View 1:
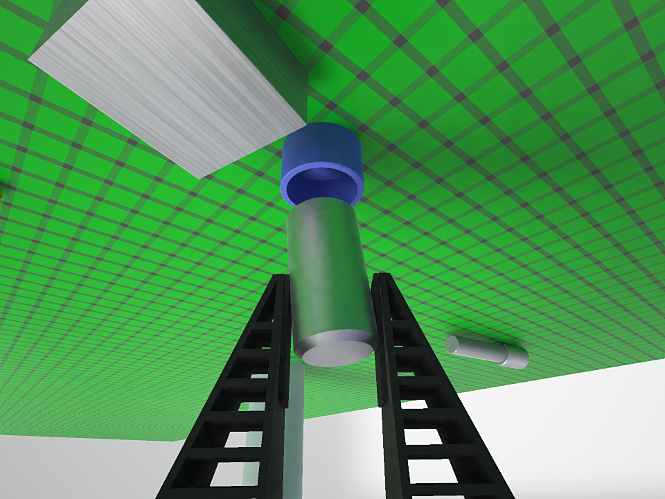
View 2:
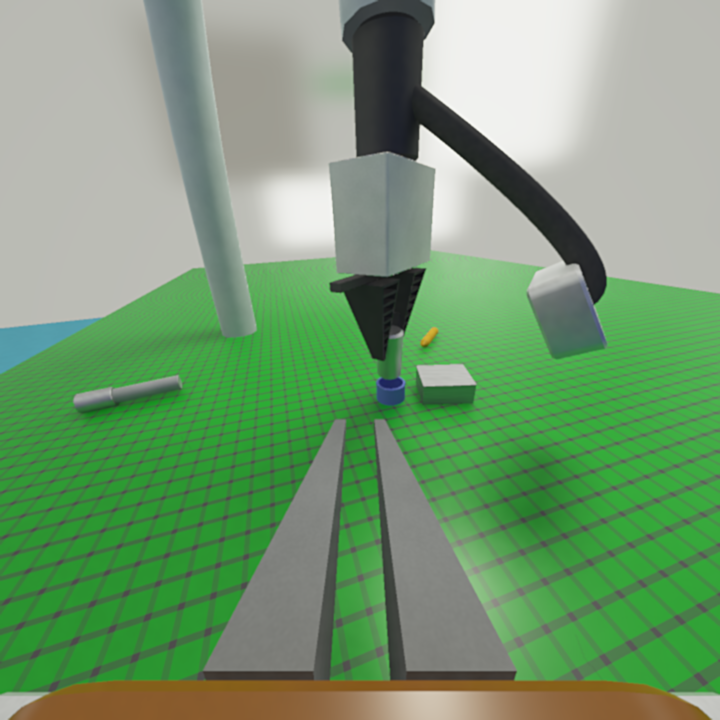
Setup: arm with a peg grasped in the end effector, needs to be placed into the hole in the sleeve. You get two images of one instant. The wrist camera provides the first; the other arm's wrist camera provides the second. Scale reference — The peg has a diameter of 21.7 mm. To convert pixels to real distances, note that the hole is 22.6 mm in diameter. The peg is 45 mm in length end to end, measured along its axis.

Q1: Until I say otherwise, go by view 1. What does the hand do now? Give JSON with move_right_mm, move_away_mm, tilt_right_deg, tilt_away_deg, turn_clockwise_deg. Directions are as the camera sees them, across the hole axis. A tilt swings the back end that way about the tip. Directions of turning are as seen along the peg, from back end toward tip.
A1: {"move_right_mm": 0.4, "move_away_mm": -2.1, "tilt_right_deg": -6, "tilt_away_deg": 5, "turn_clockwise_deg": 0}
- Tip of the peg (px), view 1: (320, 216)
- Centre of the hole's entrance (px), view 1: (322, 191)
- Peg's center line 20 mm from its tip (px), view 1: (327, 270)
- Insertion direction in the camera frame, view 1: [-0.01, -0.87, 0.49]
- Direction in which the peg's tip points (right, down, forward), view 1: [-0.11, -0.82, 0.56]
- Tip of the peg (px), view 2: (388, 373)
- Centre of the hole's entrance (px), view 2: (390, 382)
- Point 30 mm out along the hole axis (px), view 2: (390, 352)
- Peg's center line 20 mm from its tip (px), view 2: (389, 355)
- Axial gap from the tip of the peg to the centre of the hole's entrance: 8.0 mm
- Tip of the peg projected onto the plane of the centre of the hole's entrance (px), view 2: (388, 381)
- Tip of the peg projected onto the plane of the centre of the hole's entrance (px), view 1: (320, 195)
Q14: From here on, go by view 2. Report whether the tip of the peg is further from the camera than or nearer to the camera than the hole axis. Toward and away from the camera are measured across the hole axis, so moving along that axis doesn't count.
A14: Further
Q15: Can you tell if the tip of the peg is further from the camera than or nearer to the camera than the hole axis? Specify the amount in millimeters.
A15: 1.4 mm further
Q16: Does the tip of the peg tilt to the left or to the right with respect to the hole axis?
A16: Left
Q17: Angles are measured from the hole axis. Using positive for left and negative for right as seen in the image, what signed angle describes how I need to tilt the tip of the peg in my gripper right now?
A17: -2°
